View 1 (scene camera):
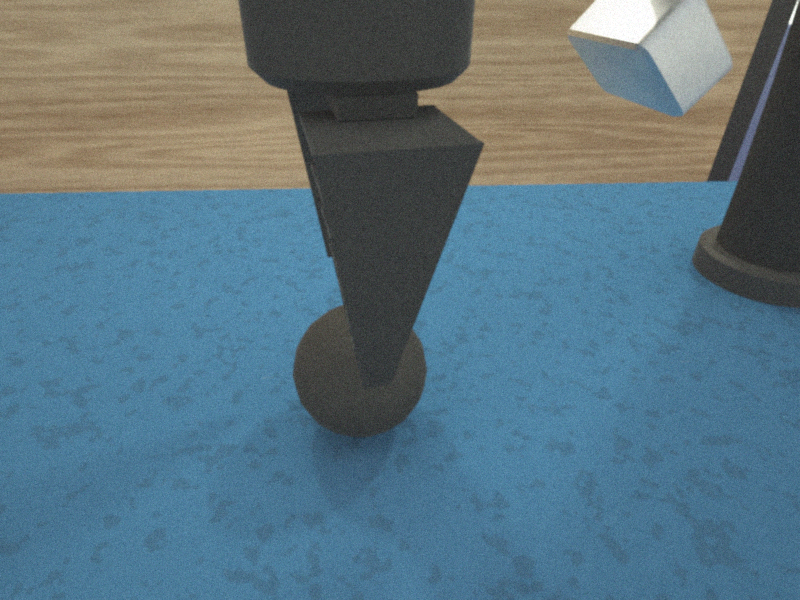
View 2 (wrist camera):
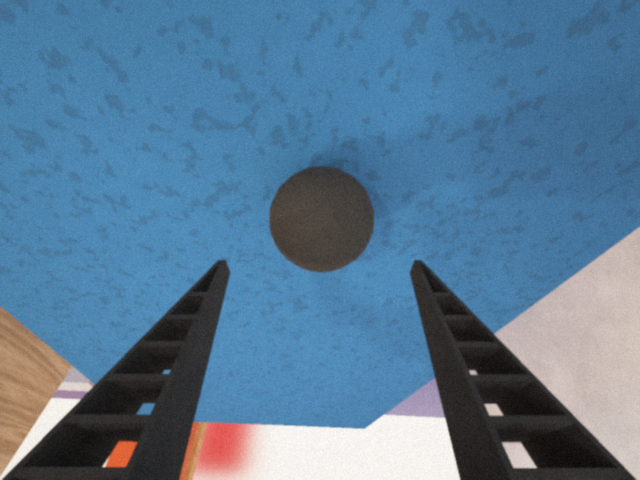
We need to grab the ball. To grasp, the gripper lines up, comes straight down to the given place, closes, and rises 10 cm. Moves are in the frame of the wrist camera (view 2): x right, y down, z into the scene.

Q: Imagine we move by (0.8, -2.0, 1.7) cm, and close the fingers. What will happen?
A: It's held firmly, and lifts cleanly.

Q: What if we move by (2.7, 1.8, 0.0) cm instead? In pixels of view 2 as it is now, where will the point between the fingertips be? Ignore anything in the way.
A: (373, 301)

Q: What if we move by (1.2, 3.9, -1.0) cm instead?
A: (345, 353)
